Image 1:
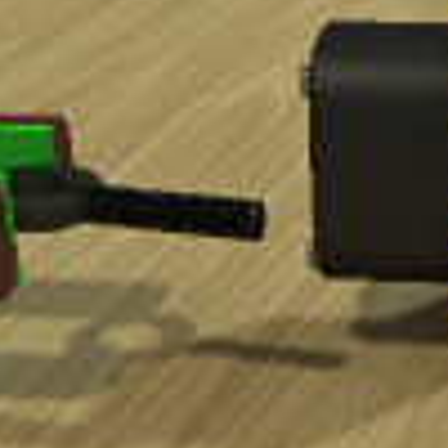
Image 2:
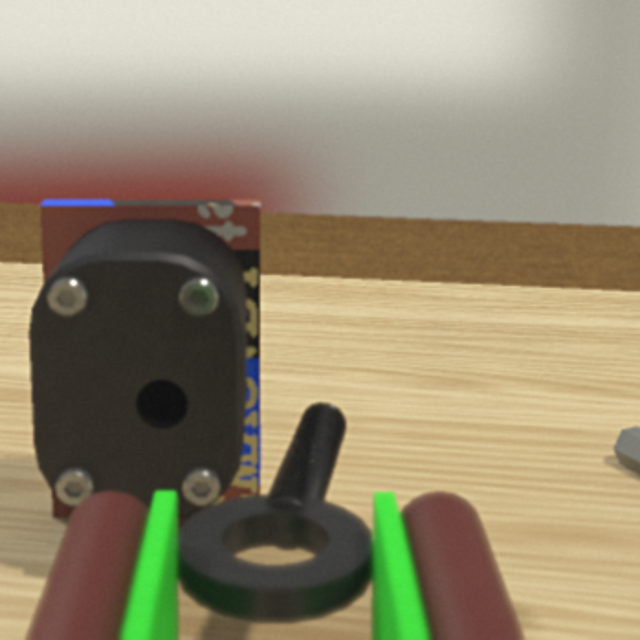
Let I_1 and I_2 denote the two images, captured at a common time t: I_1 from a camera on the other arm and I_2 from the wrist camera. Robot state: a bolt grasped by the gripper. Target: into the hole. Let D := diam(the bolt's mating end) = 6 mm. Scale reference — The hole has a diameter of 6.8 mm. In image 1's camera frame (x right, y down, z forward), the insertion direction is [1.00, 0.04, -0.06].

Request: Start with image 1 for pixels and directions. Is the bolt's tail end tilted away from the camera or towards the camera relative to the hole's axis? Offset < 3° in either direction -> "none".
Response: away
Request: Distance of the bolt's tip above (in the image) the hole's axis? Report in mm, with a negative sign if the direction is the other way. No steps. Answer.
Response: -7
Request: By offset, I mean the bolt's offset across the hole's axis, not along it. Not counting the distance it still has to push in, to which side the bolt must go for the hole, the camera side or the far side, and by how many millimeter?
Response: To the far side, 19 mm.
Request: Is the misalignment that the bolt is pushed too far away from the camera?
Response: No
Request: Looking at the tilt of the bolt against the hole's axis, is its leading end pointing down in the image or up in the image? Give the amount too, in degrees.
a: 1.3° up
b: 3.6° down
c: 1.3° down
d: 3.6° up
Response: b
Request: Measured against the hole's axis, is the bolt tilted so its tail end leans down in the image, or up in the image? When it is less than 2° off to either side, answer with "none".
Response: up
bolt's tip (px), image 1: (259, 221)
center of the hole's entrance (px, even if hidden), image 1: (320, 170)
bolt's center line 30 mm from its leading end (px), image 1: (61, 200)
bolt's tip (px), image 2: (324, 423)
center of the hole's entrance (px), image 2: (162, 404)
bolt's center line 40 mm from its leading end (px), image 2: (263, 587)
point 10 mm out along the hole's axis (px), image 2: (154, 434)
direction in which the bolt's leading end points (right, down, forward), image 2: [0.18, -0.19, 0.96]
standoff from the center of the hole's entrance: 6 mm
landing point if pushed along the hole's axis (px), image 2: (322, 407)
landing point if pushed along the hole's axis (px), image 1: (299, 222)
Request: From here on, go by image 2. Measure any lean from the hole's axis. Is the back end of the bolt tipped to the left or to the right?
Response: left
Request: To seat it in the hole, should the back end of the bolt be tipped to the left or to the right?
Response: right
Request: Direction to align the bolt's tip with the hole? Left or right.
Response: left
